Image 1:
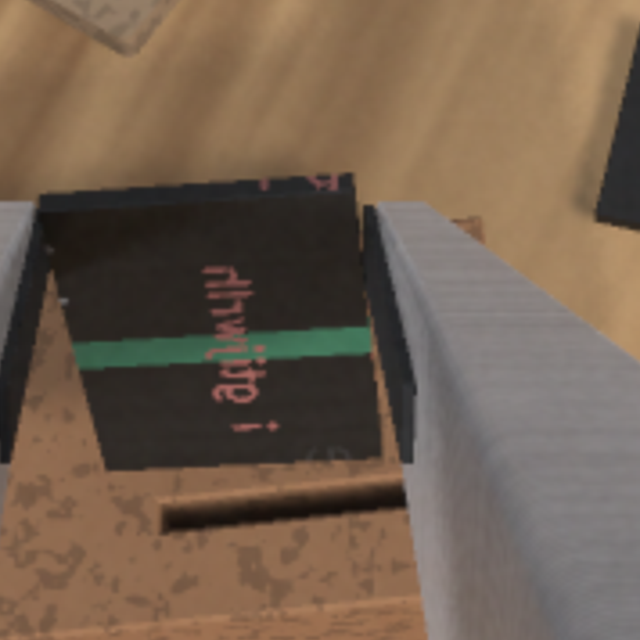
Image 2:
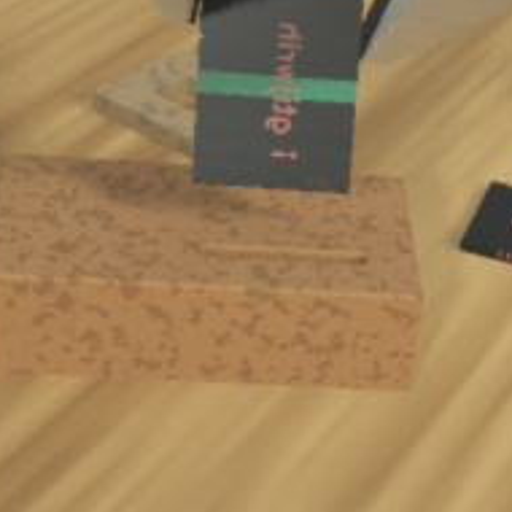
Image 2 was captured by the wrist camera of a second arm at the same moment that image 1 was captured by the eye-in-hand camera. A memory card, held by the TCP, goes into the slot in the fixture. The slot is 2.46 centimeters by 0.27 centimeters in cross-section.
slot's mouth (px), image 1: [292, 502]
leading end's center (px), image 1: [244, 457]
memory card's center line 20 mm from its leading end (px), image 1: [214, 299]
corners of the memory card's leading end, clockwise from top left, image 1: [108, 454], [383, 440], [383, 460], [106, 473]
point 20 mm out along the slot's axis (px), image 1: [275, 433]
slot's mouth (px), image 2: [286, 254]
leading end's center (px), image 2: [270, 187]
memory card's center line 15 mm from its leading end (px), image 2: [276, 88]
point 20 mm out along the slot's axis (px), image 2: [297, 142]
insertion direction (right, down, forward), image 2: [-0.10, 0.78, 0.61]
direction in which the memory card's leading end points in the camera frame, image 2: [-0.07, 0.95, 0.30]
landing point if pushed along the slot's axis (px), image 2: [265, 249]
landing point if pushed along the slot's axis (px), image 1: [255, 494]

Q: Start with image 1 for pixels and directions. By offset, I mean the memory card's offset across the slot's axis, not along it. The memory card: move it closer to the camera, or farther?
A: Closer

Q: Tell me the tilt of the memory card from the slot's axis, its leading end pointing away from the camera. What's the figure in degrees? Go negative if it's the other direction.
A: -20

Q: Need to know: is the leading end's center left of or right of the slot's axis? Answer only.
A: left

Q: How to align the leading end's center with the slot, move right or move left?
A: right

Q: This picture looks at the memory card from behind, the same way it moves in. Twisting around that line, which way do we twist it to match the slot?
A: Counterclockwise.

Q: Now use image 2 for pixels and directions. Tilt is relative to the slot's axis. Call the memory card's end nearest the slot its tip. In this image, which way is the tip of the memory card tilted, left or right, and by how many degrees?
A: Right, 2 degrees
